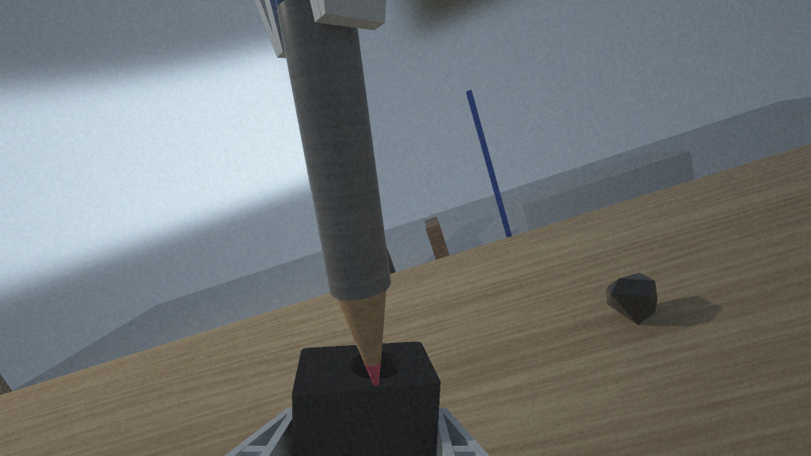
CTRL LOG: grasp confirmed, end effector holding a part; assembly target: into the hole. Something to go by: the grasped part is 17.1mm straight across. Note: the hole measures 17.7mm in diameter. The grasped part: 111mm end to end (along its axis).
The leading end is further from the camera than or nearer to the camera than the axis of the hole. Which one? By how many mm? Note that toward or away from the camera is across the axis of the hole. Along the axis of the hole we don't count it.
14.7 mm nearer

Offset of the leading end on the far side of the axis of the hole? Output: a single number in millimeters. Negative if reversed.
-14.7

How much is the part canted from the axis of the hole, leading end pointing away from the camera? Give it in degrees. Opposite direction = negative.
+5.6

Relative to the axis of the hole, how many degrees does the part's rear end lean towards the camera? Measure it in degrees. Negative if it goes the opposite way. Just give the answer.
+5.6

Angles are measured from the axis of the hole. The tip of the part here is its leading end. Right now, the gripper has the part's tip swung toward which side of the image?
Right

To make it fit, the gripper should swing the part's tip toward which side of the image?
Left

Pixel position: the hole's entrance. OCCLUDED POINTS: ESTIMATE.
[376, 364]

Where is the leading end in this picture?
[376, 383]

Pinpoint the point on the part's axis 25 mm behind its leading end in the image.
[364, 309]

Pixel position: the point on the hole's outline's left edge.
[350, 364]

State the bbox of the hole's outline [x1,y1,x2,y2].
[350, 351, 401, 379]

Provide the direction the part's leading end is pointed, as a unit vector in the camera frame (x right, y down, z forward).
[0.11, 0.96, 0.26]

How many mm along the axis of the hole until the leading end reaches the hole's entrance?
2.4 mm

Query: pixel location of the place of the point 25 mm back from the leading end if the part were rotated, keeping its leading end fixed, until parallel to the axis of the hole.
[378, 304]

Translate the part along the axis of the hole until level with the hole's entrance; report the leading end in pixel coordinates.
[375, 390]
